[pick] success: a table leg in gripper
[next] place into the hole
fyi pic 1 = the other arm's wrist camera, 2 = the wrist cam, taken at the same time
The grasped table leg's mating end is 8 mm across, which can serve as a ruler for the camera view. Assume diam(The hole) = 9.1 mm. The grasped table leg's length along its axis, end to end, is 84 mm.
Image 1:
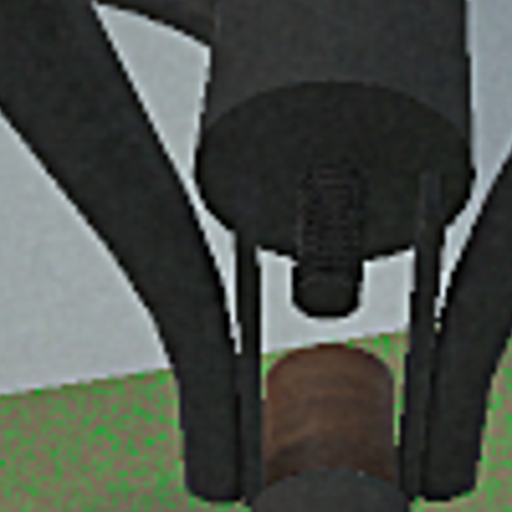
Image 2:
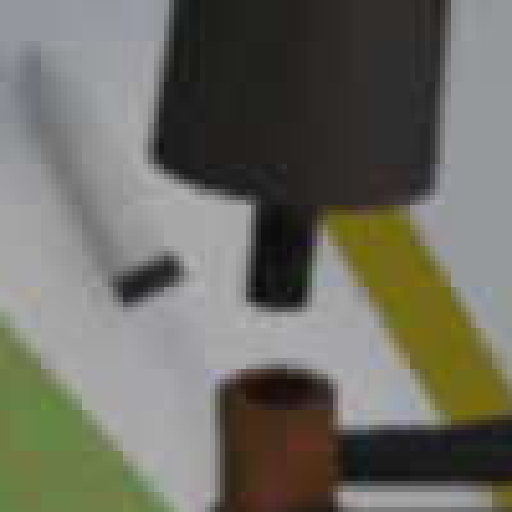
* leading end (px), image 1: (326, 301)
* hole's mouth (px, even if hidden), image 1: (328, 383)
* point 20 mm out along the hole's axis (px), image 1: (326, 237)
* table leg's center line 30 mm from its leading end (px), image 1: (339, 73)
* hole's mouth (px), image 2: (277, 389)
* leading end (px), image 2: (276, 301)
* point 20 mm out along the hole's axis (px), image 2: (276, 226)
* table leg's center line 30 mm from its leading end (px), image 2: (306, 38)
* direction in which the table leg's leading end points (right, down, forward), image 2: [-0.09, 0.92, 0.38]
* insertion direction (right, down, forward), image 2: [0.02, 0.91, 0.42]
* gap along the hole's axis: 11.1 mm
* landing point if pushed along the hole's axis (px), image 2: (276, 389)
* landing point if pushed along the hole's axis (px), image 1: (327, 383)

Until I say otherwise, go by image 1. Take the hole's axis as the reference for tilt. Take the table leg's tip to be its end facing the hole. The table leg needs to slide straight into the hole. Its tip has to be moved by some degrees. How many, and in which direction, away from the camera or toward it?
6.2 degrees, toward the camera.

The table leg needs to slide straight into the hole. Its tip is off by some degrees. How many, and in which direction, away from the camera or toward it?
6.2 degrees, away from the camera.

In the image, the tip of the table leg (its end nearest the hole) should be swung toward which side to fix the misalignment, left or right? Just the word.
right

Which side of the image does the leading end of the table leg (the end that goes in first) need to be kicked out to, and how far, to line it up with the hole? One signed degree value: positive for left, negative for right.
-3.5°

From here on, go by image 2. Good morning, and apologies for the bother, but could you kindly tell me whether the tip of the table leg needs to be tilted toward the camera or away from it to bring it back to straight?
Away

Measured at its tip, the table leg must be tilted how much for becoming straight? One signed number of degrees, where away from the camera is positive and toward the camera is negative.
+3.0°
